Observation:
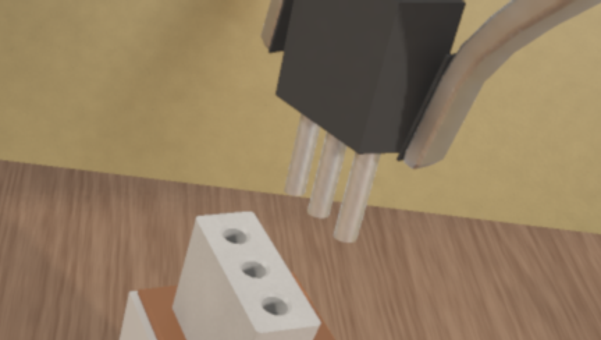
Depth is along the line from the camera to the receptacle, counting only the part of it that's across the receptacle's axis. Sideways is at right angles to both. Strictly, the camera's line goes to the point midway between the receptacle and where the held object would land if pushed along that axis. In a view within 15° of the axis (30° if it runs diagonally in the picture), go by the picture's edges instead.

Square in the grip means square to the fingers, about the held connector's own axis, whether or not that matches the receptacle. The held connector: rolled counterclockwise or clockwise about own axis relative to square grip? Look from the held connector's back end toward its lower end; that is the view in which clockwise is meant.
Clockwise
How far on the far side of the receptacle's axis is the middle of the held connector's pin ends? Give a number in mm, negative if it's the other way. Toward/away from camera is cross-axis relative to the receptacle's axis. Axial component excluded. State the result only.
7.7
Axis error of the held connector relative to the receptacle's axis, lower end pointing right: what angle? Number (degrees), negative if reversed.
7.4
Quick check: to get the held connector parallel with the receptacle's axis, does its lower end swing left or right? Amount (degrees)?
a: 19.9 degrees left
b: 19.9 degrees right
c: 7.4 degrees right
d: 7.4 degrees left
d
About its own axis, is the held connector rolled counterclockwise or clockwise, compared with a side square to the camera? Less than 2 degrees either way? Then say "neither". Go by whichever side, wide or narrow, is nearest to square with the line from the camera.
Counterclockwise
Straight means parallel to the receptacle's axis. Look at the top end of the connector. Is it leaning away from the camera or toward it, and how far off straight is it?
Away from the camera, 12.3 degrees
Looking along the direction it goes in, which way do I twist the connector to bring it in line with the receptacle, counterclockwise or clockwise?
Twist it 2.6° counterclockwise.
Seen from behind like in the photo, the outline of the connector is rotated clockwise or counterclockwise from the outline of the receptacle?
clockwise
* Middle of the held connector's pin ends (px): [318, 213]
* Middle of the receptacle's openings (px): [254, 267]
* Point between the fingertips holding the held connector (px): [340, 100]
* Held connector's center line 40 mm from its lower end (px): [364, 26]
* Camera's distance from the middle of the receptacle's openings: 18.9 cm
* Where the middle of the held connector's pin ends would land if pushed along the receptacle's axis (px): [298, 260]
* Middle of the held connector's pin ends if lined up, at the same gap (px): [271, 219]
